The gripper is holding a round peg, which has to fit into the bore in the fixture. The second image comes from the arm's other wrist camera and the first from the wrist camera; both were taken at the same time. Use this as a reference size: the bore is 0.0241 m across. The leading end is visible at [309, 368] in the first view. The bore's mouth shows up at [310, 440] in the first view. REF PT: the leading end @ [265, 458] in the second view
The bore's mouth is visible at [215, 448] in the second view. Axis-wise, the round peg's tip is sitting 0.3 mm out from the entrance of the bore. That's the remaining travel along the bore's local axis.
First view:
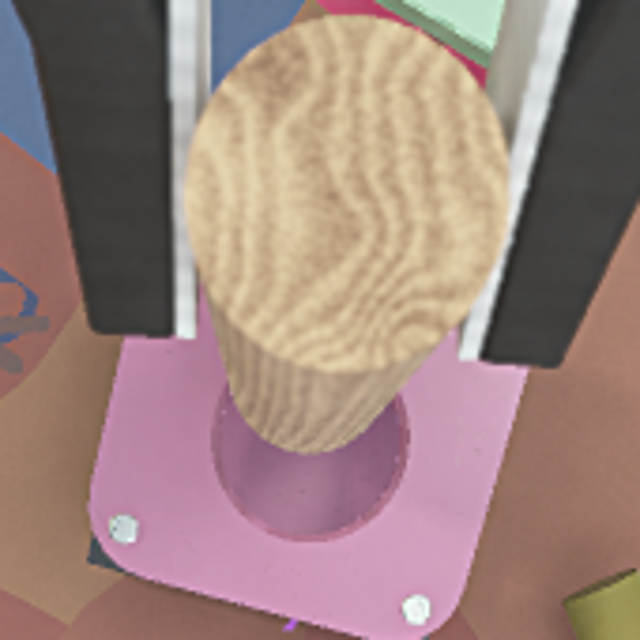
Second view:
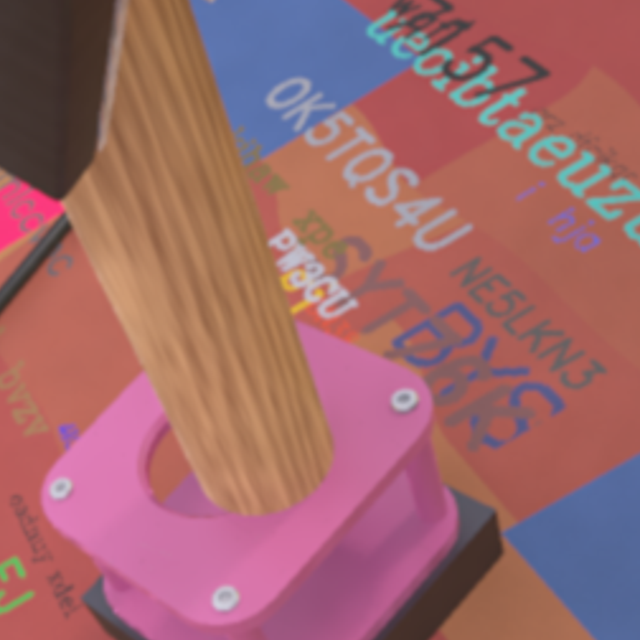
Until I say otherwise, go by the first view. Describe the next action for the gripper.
Move the round peg 8.9 mm down in the image. Then push it straight in.
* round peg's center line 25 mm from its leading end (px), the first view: [314, 344]
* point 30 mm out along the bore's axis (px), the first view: [320, 424]
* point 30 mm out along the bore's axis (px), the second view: [154, 321]
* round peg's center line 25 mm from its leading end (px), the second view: [220, 350]
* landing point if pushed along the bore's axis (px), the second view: [265, 459]
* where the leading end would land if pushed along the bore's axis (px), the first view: [309, 368]

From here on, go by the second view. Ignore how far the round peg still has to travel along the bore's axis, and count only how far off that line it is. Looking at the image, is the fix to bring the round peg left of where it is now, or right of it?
The fix is to bring it left.

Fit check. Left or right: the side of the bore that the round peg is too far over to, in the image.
Right

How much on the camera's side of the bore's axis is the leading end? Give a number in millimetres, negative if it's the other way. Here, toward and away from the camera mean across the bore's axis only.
6.2

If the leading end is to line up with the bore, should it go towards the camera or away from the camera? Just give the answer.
away
